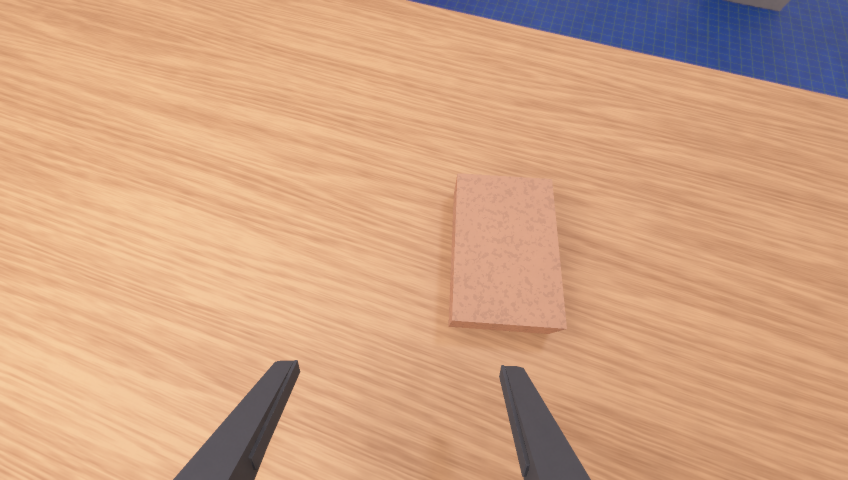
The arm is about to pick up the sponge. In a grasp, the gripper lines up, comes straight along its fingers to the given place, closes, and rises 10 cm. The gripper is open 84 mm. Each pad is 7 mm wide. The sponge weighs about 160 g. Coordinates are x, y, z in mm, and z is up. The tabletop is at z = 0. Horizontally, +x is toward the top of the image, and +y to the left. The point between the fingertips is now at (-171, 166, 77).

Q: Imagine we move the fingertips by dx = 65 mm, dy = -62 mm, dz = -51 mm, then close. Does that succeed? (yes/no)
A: yes
